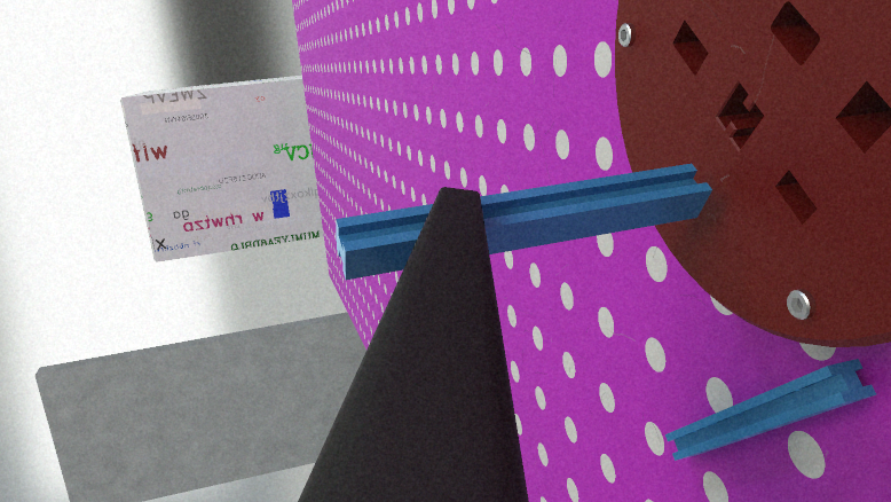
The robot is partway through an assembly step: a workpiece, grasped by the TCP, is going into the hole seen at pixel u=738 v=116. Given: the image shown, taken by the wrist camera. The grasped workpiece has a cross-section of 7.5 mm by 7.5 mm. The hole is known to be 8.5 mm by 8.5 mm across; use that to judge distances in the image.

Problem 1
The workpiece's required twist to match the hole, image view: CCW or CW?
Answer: CW
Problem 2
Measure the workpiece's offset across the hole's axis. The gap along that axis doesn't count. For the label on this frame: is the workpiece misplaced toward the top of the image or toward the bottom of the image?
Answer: Bottom
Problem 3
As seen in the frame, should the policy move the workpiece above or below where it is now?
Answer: Above
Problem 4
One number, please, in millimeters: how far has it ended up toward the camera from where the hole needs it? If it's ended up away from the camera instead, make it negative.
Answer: -7.3 mm
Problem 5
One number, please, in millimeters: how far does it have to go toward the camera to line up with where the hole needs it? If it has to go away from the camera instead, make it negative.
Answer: +7.3 mm
